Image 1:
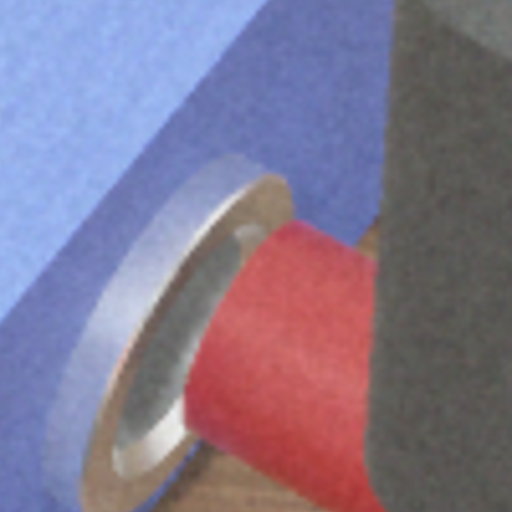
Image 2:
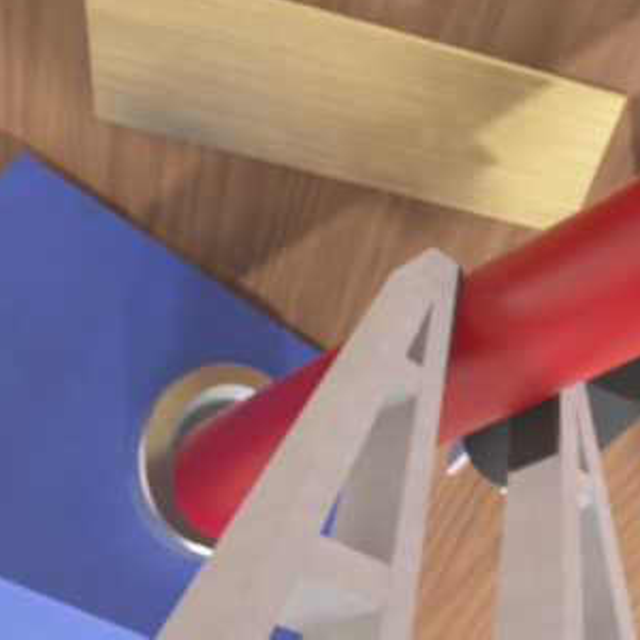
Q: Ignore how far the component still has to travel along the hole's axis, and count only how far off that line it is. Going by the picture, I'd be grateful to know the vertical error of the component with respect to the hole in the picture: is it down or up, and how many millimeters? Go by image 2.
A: Down, 3 mm

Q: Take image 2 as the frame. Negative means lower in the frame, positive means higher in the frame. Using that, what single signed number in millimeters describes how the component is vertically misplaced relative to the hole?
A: -3 mm

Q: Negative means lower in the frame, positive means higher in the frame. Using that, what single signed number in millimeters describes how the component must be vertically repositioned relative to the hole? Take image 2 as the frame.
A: +3 mm

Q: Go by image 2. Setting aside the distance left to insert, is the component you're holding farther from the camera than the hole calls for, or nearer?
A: Nearer
